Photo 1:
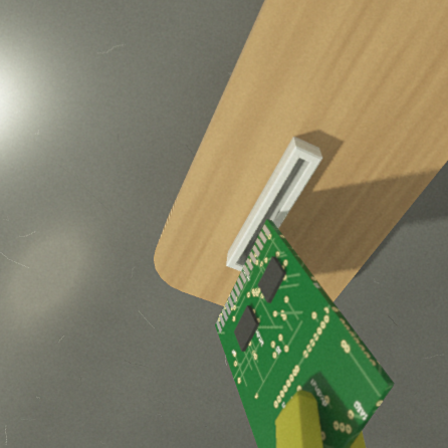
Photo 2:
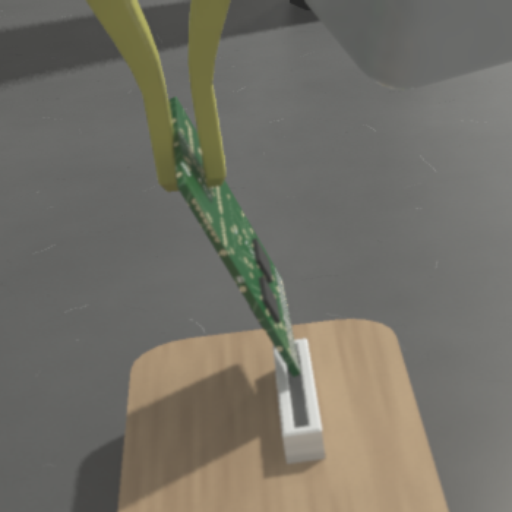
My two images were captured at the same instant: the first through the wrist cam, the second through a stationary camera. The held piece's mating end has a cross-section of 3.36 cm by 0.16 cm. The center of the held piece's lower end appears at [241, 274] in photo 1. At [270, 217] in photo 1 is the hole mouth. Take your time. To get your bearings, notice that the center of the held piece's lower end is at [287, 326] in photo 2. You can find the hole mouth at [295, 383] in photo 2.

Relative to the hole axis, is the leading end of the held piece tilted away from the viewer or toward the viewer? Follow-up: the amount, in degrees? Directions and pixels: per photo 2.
11° away
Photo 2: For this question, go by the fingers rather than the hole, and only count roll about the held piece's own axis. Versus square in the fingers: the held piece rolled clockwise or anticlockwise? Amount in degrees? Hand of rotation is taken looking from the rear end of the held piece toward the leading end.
2° anticlockwise
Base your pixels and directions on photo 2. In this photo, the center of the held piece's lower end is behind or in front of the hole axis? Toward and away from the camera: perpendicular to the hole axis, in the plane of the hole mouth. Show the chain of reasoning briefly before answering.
Photo 2: leading end at [287, 326], hole at [295, 383]
Photo 1: leading end at [241, 274], hole at [270, 217]
Let g be the gap along the axis, d the offset away from photo 2's camera, and s the offset to the right in photo 2
s ≈ 0.1 mm
In photo 2 it looks 11.2 mm out along the axis: 0.89 g + 0.45 d = 11.2
In photo 1 it looks -7.8 mm across the axis (right is positive): -0.48 d - 0.88 s = -7.8
Solving: g = 4.5 mm, d = 16.1 mm
Answer: behind
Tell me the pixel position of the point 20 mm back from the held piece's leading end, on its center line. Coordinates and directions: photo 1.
[272, 335]
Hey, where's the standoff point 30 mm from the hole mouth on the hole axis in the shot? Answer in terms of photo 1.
[273, 313]
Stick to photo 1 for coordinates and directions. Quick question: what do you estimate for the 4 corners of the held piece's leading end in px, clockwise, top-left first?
[266, 218], [271, 219], [219, 324], [214, 324]
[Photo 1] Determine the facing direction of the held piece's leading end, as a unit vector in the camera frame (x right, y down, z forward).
[-0.34, -0.43, 0.84]
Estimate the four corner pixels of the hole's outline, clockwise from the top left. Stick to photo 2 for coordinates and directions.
[283, 345], [296, 343], [309, 425], [293, 427]
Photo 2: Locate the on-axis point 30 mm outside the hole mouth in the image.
[274, 234]
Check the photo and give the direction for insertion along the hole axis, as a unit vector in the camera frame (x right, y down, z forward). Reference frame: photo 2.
[0.05, 0.87, 0.50]
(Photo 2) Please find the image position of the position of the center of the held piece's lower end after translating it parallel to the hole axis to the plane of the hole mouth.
[290, 346]
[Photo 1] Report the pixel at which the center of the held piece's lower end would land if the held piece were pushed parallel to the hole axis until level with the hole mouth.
[242, 262]
